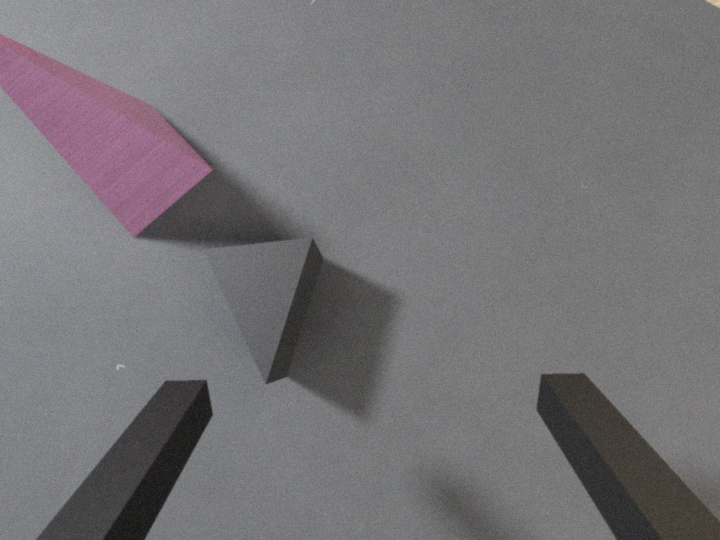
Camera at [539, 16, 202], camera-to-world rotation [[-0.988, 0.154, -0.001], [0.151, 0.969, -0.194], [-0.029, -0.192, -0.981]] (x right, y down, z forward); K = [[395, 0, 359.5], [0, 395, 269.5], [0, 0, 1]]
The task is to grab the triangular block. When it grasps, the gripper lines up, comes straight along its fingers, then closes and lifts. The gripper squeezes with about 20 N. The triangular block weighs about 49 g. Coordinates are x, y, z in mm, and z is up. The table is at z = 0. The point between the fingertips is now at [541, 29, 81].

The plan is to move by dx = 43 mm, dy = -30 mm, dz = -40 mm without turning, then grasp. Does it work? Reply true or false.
false

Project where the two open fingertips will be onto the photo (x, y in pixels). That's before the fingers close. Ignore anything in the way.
[138, 325] and [373, 320]

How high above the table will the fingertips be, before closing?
42 mm

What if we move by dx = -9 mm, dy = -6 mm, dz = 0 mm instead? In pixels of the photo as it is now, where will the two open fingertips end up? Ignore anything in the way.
[239, 372] and [565, 366]

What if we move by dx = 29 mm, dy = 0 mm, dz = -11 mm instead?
[136, 406] and [434, 402]
